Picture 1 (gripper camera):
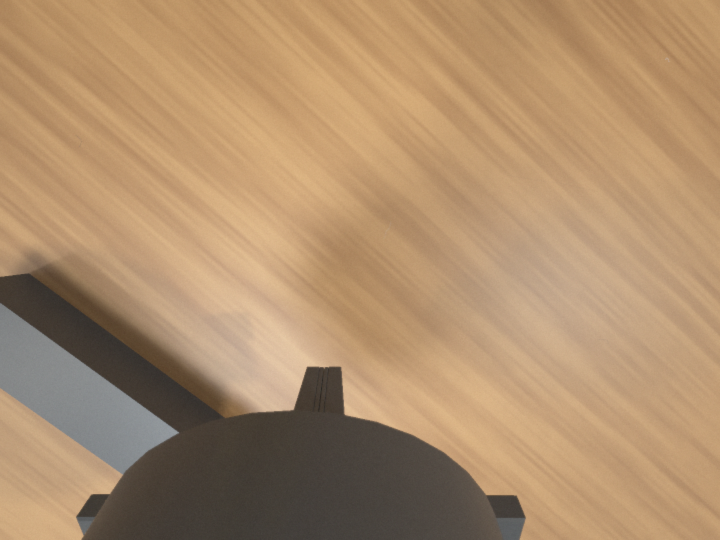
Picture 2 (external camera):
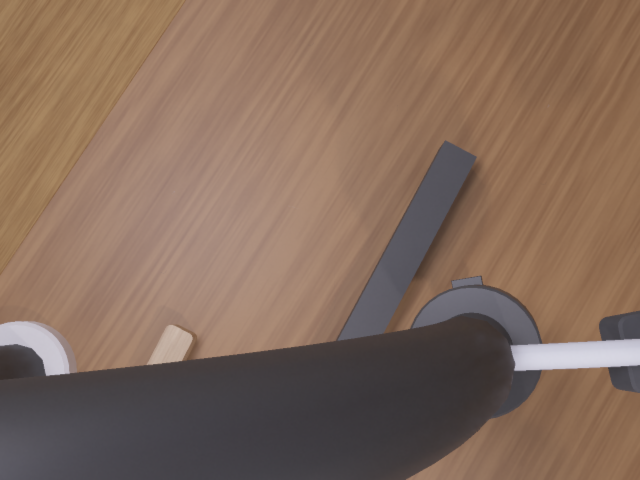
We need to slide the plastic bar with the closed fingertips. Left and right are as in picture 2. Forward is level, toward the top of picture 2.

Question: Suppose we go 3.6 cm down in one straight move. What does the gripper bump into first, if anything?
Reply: Nothing
